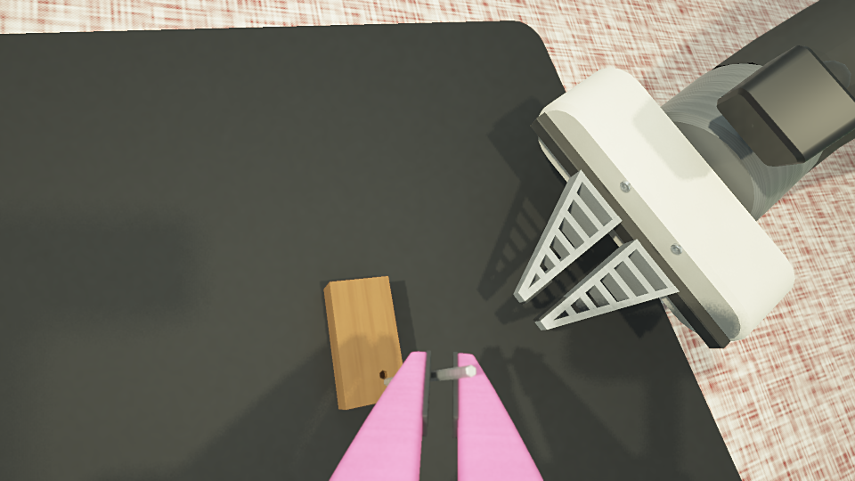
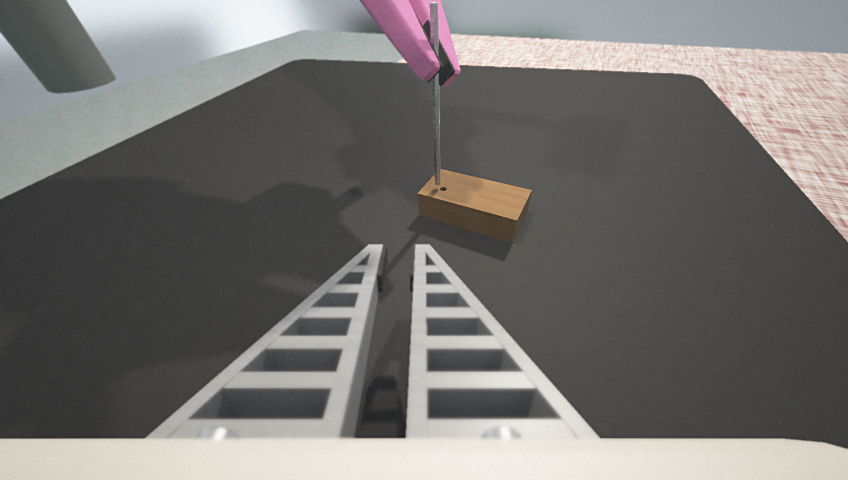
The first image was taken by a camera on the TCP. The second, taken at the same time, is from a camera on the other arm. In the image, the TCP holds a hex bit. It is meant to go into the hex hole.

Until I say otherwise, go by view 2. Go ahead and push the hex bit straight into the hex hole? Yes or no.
No. Turn the hex bit 12° counterclockwise, as seen from its back end. Move the hex bit 2.7 mm right and 1.2 mm toward the camera. Then guide it straight in.
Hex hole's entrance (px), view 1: (383, 374)
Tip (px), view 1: (386, 382)
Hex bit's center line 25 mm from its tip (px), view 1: (408, 379)
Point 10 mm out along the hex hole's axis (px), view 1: (391, 373)
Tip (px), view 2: (437, 183)
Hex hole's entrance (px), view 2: (443, 188)
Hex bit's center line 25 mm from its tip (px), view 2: (436, 135)
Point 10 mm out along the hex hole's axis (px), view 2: (443, 171)
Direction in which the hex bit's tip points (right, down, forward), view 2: [0.05, 0.73, 0.69]
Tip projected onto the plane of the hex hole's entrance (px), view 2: (437, 187)
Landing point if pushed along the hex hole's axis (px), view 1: (385, 382)

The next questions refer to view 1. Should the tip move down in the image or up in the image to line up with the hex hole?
Up

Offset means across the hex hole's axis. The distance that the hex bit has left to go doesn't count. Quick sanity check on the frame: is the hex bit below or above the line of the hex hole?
Below
